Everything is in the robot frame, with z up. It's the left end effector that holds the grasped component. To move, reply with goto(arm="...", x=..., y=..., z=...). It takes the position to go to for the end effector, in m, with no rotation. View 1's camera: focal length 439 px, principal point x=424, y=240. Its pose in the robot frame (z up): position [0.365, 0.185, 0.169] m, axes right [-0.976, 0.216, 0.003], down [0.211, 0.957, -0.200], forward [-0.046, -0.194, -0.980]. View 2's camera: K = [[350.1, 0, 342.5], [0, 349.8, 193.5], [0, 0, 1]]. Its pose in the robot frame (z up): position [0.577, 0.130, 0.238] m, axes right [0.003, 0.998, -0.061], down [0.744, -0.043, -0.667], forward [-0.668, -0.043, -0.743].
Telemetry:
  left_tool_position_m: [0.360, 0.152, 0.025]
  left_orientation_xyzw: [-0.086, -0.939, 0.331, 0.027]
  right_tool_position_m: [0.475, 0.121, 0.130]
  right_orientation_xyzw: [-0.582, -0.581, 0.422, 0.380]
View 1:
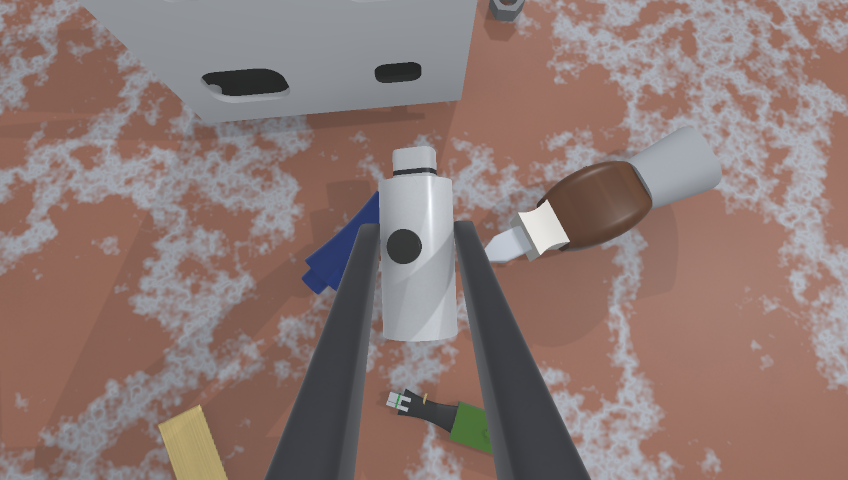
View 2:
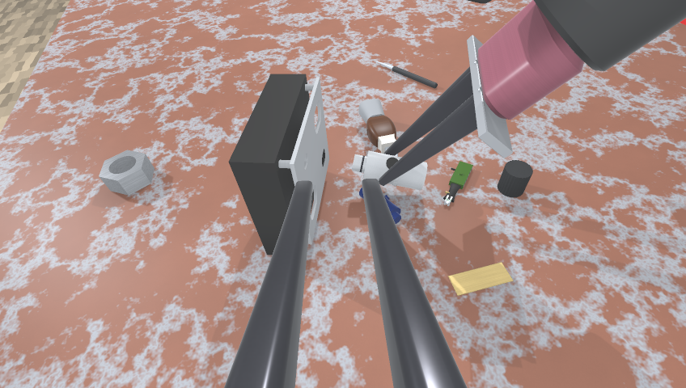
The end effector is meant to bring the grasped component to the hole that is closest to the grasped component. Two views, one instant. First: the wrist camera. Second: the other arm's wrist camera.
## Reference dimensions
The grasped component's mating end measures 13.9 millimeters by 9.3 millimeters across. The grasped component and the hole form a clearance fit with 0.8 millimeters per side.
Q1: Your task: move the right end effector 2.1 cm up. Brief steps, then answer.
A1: Now at [0.475, 0.121, 0.130]
Move by [0.000, 0.000, 0.021]
x: 0.475 + 0.000 = 0.475
y: 0.121 + 0.000 = 0.121
z: 0.130 + 0.021 = 0.151
Answer: goto(arm="right", x=0.475, y=0.121, z=0.151)
